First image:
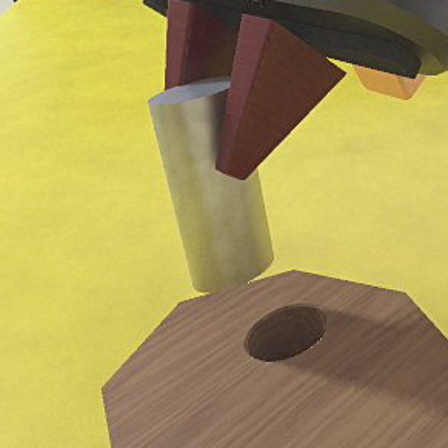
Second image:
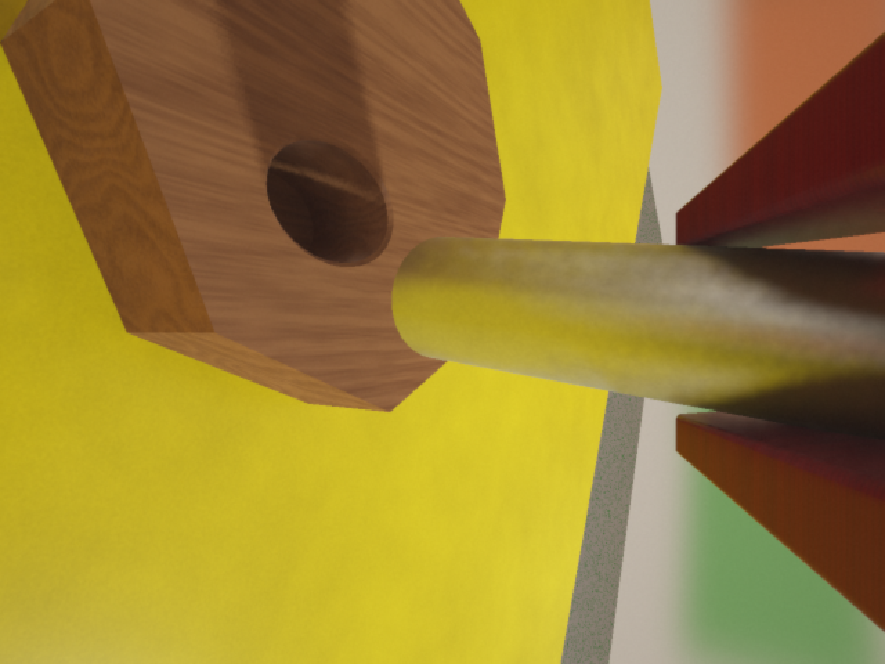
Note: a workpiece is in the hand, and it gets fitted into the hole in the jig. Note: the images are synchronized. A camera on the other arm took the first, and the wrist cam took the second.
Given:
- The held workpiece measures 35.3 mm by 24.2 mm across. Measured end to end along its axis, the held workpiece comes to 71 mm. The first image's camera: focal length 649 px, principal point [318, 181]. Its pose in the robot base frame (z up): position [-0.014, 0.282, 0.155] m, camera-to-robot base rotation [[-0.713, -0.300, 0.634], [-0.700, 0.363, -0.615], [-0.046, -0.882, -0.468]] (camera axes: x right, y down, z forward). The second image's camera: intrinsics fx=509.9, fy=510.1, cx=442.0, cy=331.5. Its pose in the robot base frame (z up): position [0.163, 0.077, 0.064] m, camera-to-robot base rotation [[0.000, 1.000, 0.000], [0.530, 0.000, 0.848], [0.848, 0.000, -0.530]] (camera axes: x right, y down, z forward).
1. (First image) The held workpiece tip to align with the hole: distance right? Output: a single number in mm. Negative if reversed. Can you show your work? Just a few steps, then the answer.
Leading end at [234, 269], hole at [288, 330]
Gap along the axis ≈ 22.6 mm
Pushed straight in, it lands at [240, 316]
Its miss has a component of 45.6 px left
Scale that way ≈ 2.56 px/mm
Offset = 45.6 / 2.56 = 17.8 mm
Final answer: 17.8
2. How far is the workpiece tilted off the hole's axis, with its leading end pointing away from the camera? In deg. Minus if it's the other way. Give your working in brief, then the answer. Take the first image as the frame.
If it were straight, the workpiece would be seen about 55° from end-on
It's seen about 61° from end-on
Its tail end leans 61 - 55 = 6° away from the camera, so its leading end points towards the camera
Final answer: -6
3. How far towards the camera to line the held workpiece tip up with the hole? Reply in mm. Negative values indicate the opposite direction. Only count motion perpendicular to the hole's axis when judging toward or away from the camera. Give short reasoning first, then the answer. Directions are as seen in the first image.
The first image: leading end at [234, 269], hole at [288, 330]
The second image: leading end at [446, 298], hole at [339, 203]
Let g be the gap along the axis, d the offset away from the first image's camera, and s the offset to the right in the first image
s ≈ -17.8 mm
In the first image it looks 24.7 mm out along the axis: 0.76 g + 0.65 d + 0.03 s = 24.7
In the second image it looks 16.6 mm out along the axis: 0.74 g - 0.55 d - 0.37 s = 16.6
Solving: g = 22.7 mm, d = 12.3 mm
Final answer: 12.3
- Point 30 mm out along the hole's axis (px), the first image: [282, 266]
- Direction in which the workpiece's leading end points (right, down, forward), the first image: [0.14, 0.91, 0.38]
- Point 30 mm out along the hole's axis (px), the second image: [461, 181]
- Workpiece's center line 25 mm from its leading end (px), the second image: [566, 311]
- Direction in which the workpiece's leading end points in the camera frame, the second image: [-0.84, -0.13, 0.53]
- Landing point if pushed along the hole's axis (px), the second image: [360, 302]
